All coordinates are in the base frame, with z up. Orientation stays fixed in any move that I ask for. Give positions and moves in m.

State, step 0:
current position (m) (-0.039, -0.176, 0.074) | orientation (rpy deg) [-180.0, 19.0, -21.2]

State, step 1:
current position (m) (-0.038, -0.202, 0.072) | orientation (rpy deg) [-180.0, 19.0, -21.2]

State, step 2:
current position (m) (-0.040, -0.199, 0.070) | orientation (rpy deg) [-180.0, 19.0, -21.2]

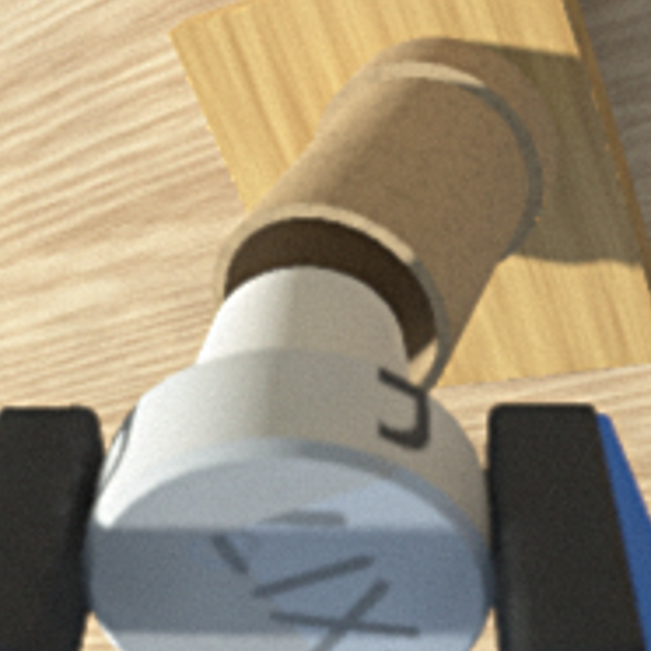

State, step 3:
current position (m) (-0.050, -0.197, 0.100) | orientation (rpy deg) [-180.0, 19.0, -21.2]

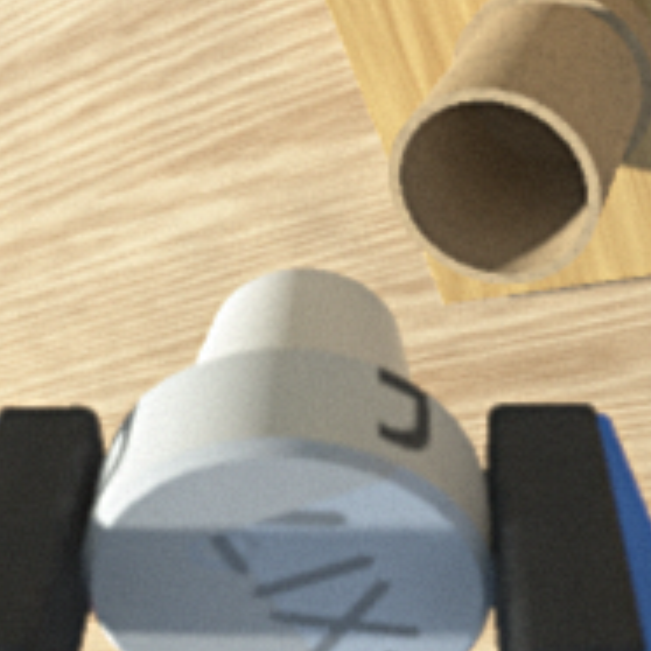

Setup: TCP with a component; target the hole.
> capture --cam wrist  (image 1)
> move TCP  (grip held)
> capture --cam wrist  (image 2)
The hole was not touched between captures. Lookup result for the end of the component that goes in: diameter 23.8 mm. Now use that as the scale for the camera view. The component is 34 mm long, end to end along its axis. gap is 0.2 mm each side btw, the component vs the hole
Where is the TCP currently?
(-0.050, -0.197, 0.100)
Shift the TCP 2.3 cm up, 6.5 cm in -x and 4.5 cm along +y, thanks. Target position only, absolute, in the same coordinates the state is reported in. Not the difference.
(-0.115, -0.152, 0.123)
